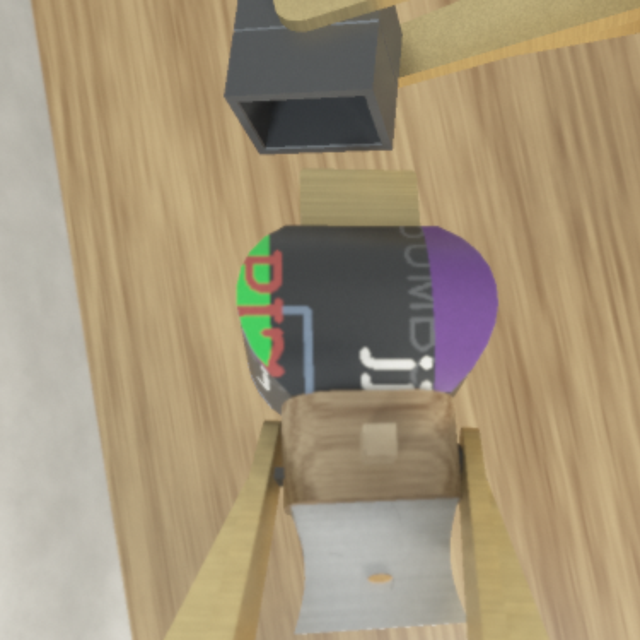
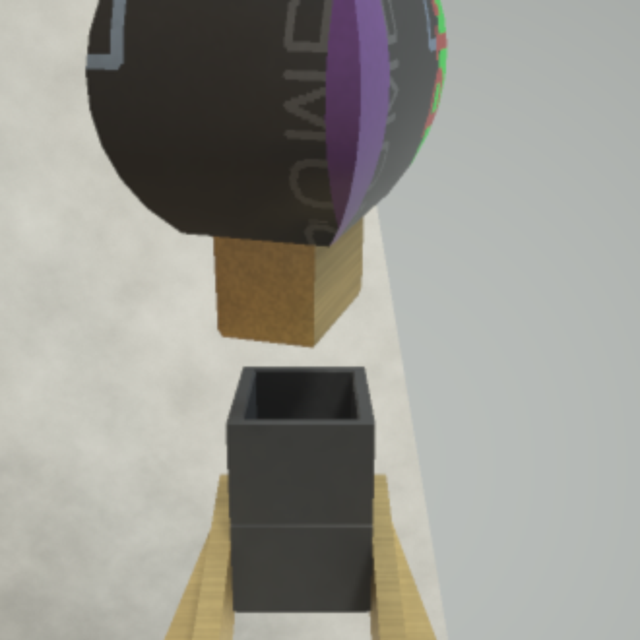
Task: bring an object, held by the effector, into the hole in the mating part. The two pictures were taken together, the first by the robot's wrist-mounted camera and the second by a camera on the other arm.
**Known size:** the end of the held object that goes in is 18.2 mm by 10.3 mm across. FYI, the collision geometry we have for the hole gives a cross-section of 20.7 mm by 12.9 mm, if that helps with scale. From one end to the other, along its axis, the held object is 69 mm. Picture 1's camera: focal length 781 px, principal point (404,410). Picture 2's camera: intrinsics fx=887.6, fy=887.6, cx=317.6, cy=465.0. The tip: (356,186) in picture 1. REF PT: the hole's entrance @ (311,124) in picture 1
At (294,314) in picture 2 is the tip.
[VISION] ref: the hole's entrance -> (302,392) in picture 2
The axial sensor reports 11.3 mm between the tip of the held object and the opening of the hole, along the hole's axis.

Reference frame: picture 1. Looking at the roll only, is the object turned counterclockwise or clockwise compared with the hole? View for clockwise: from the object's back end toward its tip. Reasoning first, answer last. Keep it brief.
Across its tip, its midline runs from (302,185) to (408,187)
Matched to the hole, that would run from (304,194) to (408,178)
So it's rolled about 17° clockwise
=> clockwise
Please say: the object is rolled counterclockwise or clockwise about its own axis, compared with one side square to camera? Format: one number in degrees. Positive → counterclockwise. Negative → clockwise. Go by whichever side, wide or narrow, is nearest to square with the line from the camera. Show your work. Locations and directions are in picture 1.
Across its tip, its midline runs from (302,185) to (408,187)
Square to the camera, that would run from (302,188) to (409,184)
So it's rolled about 6° clockwise
=> -6
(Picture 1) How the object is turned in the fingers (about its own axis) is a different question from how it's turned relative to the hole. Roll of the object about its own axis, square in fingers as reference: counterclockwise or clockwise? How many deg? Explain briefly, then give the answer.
Across its tip, its midline runs from (302,185) to (408,187)
Square in the fingers, that would run from (302,188) to (409,184)
So it's rolled about 5° clockwise
=> clockwise, 5 degrees
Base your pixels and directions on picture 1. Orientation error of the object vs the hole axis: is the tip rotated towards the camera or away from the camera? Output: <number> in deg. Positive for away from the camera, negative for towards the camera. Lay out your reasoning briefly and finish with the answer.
If it were straight, the object would be seen about 60° from end-on
It's seen about 58° from end-on
Its back end leans 60 - 58 = 2° towards the camera, so its tip points away from the camera
=> 2
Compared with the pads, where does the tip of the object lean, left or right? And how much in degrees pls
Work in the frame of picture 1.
left, 5 degrees
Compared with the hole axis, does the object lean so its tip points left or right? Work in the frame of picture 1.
left
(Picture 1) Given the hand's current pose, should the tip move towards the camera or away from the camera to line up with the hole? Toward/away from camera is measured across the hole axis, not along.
away
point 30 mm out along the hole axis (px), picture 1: (292,293)
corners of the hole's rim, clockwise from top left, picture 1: (238,103), (363,96), (380,144), (265,148)
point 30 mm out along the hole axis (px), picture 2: (300,131)
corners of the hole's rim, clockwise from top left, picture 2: (255,370), (351,370), (358,419), (243,419)
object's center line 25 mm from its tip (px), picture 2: (292,64)
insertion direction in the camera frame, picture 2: [0.00, 0.93, 0.36]
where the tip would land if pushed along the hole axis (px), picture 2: (295,413)
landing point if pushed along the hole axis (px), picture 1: (361,124)
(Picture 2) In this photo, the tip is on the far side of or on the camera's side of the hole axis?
camera's side
